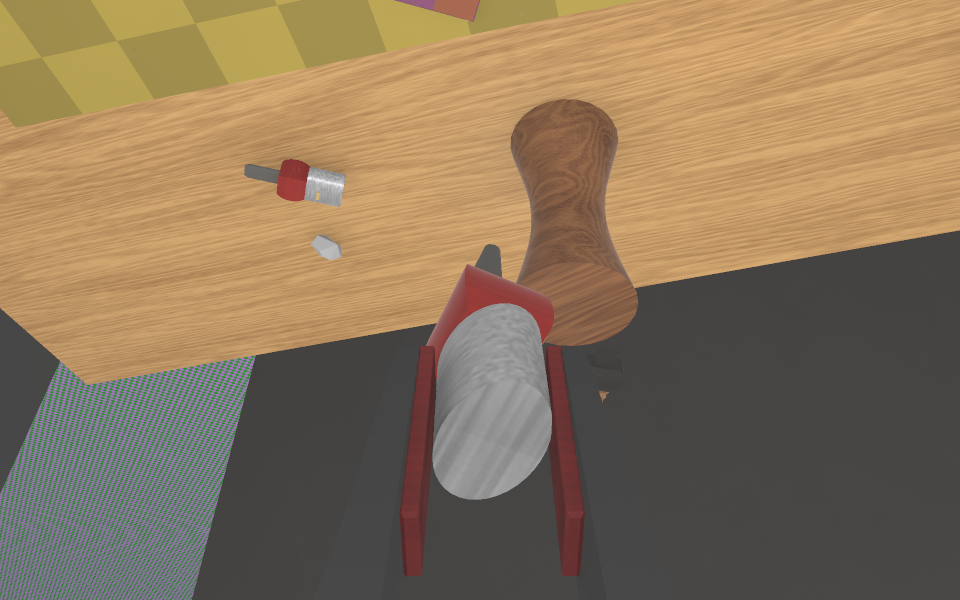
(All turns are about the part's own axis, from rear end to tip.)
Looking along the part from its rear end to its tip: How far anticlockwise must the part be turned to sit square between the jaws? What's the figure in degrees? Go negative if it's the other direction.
25
